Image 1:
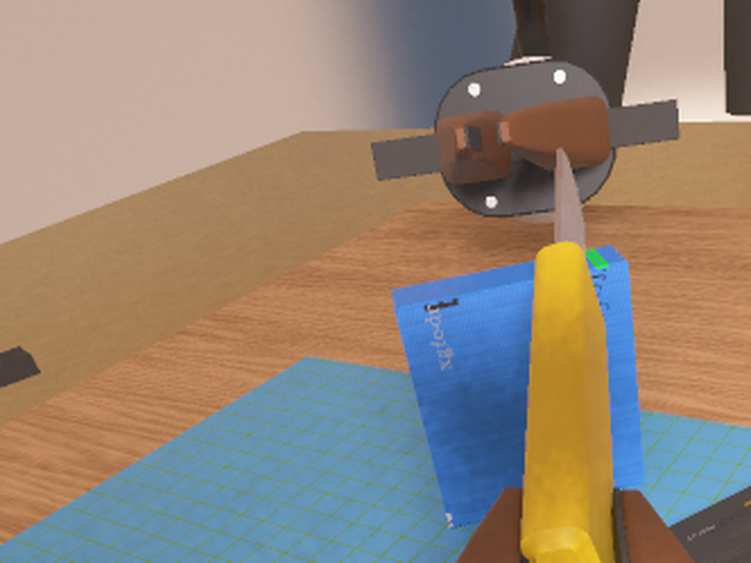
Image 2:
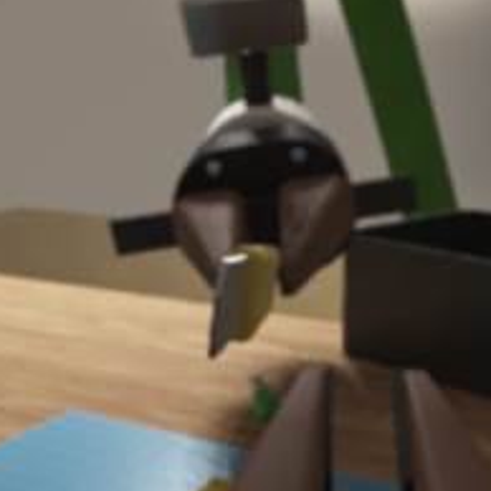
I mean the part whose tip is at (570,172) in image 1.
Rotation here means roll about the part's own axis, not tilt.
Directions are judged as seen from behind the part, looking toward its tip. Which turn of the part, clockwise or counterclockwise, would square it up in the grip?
Clockwise

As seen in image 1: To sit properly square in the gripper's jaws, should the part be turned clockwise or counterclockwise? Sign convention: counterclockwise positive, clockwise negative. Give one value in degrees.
-19
